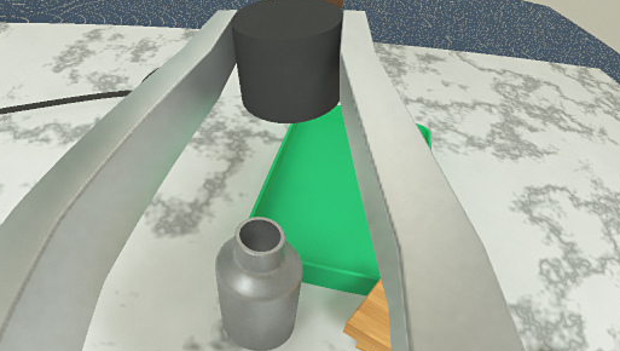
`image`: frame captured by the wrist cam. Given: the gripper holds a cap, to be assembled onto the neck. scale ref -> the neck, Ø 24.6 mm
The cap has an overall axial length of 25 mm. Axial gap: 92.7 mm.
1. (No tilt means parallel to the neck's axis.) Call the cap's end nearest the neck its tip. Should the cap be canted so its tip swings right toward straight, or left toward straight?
Left
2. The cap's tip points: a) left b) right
b
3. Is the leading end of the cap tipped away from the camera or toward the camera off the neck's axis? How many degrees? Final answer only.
2 deg away
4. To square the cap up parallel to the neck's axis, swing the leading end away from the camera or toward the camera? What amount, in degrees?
2 deg toward
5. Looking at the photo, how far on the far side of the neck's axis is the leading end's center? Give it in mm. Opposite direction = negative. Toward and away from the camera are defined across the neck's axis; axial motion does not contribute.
-19.5
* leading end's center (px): (291, 93)
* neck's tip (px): (260, 235)
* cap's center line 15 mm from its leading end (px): (288, 49)
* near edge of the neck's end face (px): (258, 254)
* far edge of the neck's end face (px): (261, 217)
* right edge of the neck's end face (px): (284, 237)
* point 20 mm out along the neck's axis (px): (261, 207)
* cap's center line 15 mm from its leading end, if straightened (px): (298, 48)
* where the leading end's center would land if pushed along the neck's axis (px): (273, 269)
